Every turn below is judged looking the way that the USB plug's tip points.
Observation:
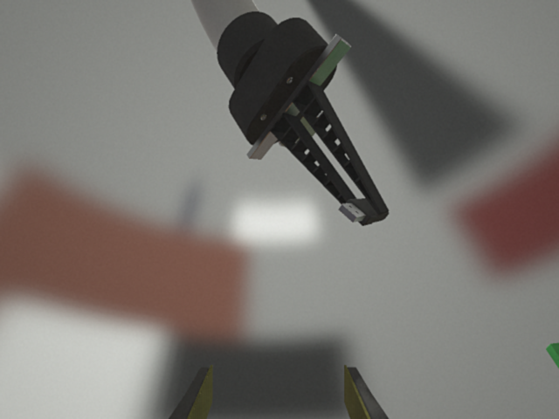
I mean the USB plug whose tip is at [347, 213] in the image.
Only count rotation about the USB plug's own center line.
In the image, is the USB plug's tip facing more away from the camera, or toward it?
toward
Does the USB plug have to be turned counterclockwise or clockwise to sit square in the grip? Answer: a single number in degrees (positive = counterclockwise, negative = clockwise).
14.2
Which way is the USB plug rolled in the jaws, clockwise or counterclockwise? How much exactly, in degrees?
14.2 degrees clockwise
